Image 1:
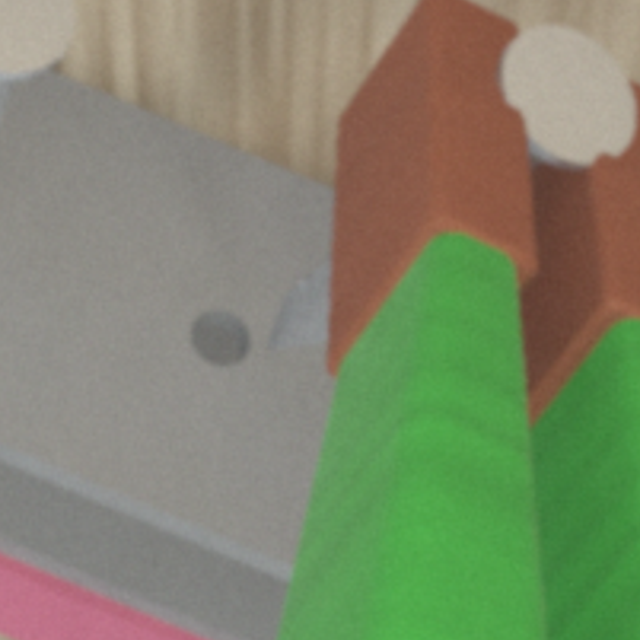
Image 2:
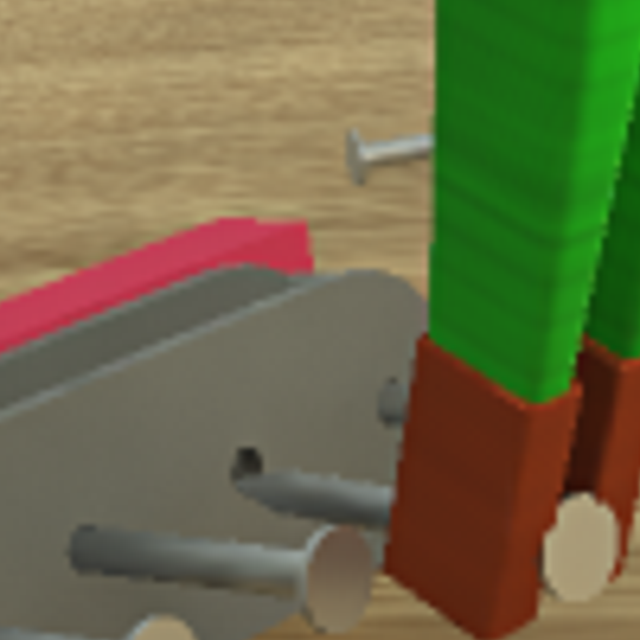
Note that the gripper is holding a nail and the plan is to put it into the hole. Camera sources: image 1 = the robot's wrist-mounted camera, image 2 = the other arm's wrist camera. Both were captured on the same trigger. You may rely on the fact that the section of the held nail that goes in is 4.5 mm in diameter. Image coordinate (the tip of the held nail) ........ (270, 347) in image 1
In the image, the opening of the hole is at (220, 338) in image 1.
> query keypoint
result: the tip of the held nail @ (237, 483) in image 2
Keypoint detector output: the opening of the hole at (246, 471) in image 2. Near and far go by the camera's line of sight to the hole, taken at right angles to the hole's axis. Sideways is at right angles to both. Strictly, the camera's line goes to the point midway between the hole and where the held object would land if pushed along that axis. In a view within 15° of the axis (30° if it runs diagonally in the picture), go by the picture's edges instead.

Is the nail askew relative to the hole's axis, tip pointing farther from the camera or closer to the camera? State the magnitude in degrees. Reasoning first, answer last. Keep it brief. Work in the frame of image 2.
If it were straight, the nail would be seen about 51° from end-on
It's seen about 42° from end-on
Its rear end leans 51 - 42 = 9° closer to the camera, so its tip points farther from the camera
Final answer: 9 degrees farther
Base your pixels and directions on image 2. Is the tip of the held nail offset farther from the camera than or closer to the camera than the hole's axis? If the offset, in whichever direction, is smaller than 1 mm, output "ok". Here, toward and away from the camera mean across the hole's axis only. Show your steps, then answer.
Image 2: tip at (237, 483), hole at (246, 471)
Image 1: tip at (270, 347), hole at (220, 338)
Let g be the gap along the axis, d the offset away from image 2's camera, and s the offset downward in image 2
s ≈ 1.3 mm
In image 2 it looks -0.8 mm out along the axis: 0.77 g + 0.63 d = -0.8
In image 1 it looks 3.8 mm across the axis (right is positive): -0.98 d + 0.2 s = 3.8
Solving: g = 1.9 mm, d = -3.6 mm
Final answer: closer
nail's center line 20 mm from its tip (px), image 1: (383, 251)
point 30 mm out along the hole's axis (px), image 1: (327, 155)
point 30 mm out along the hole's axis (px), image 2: (488, 496)
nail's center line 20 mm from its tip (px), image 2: (374, 508)
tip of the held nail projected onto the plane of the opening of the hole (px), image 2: (223, 482)
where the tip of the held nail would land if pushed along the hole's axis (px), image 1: (264, 357)
